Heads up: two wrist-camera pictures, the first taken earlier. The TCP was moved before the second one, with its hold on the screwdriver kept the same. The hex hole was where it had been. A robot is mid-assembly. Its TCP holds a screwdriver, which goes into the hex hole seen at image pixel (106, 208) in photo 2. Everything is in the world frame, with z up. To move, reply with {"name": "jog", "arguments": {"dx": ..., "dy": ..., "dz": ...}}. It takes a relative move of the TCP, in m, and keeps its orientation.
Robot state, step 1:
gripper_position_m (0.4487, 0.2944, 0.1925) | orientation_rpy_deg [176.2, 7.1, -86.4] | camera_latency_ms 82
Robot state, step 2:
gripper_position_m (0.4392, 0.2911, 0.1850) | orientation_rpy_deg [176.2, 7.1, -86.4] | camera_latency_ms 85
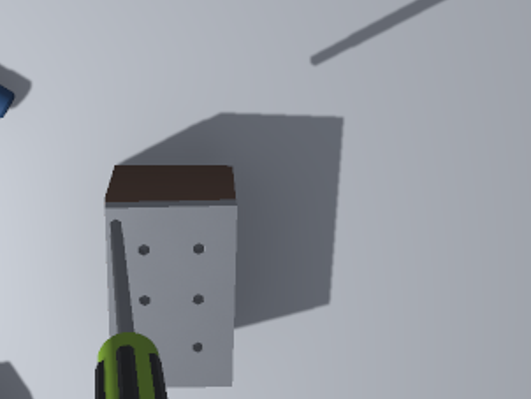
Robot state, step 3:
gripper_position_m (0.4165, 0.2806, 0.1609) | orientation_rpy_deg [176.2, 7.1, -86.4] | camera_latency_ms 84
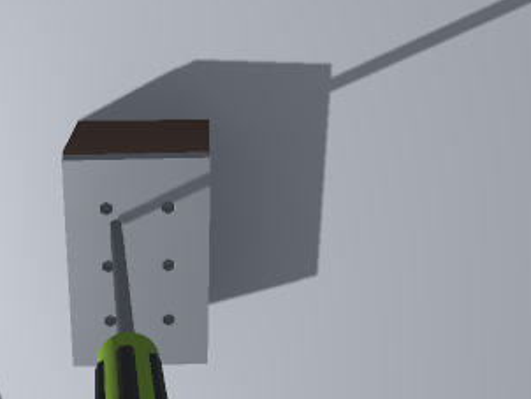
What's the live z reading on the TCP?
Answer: 0.1609 m
